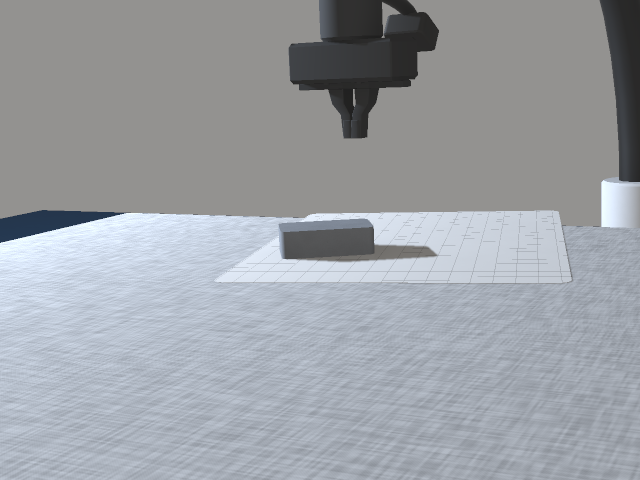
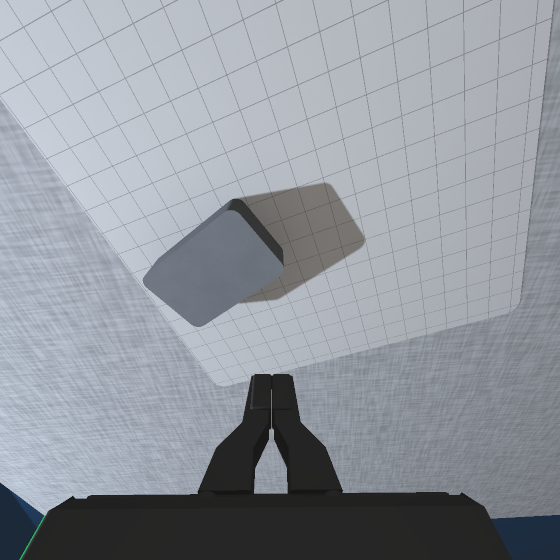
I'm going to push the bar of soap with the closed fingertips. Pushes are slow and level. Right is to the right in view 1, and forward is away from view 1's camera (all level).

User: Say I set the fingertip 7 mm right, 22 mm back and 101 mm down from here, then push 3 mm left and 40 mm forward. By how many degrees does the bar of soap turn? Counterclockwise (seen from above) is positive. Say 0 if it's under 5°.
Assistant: 21
